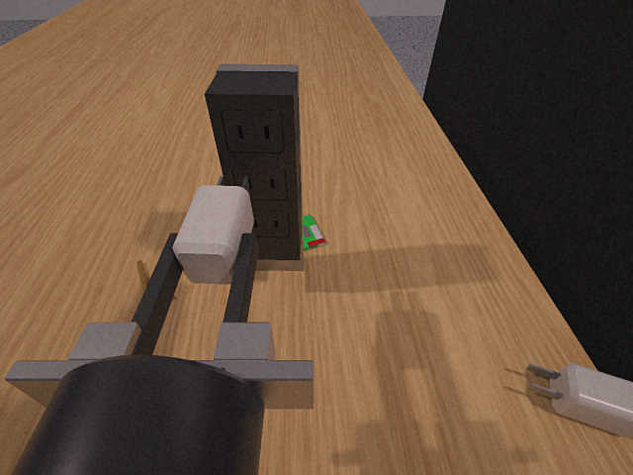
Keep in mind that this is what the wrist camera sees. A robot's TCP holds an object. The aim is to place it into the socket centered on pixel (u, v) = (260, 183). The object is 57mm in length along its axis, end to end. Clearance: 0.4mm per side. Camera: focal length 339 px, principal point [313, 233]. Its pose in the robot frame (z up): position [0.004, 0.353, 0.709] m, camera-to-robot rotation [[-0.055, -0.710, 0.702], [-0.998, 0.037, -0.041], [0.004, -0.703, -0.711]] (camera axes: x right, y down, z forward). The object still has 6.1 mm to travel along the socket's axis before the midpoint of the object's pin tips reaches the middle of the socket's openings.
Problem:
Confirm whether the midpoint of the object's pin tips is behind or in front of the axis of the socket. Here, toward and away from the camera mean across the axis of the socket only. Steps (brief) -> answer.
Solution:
Tip at [235, 180], socket at [260, 183]
Gap along the axis ≈ 6.1 mm
Pushed straight in, it lands at [237, 173]
Its miss has a component of 3.3 px toward the viewer
Scale that way ≈ 1.47 px/mm
Offset = 3.3 / 1.47 = 2.2 mm
Answer: In front
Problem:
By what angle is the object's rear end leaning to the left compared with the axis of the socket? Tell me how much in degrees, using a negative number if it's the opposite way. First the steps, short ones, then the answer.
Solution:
Tip at [235, 180]
50 mm back along its center line: [210, 255]
If it were straight, that would be at [213, 253]
The difference has a component of 1.9 px to the left
At about 2.47 px/mm, that's 1.9 / 2.47 = 0.8 mm
Its rear end leans asin(0.8 / 50) = 1° that way, so its tip points to the right
Answer: 1
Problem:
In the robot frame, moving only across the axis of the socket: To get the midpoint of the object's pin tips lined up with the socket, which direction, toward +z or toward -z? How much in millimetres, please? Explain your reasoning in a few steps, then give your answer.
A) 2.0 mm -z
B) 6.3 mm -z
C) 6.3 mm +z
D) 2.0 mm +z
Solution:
Move to the right ≈ 13.2 mm, along [-0.07, -0.94, -0.32]
Move away from the viewer ≈ 2.2 mm, along [0.02, 0.32, -0.95]
z: 13.2 × -0.32 + 2.2 × -0.95 = -6.3 mm
Answer: B
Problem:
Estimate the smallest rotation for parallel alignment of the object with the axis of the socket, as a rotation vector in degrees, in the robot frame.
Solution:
[0, 2, 2]
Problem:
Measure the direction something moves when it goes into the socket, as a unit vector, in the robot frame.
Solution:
[1.00, -0.07, 0.00]
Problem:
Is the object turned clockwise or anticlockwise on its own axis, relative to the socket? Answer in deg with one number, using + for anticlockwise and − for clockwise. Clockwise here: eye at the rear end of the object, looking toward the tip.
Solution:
0
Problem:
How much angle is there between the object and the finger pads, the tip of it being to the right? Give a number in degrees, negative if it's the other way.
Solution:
3
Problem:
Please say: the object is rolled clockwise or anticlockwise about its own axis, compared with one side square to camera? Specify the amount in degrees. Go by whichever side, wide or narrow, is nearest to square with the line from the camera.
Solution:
23° anticlockwise
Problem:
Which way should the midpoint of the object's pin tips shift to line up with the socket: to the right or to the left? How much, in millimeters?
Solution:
13.2 mm right
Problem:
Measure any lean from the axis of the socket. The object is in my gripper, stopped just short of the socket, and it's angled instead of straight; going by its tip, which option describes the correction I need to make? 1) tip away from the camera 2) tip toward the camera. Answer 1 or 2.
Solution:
1
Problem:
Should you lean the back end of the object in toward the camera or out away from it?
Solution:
toward
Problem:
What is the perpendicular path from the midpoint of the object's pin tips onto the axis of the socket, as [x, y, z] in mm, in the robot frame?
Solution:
[-0.9, -11.7, -6.4]
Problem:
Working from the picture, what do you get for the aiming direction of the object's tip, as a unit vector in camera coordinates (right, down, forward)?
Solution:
[0.05, -0.74, 0.67]
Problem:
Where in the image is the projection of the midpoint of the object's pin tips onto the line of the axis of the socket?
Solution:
[259, 190]
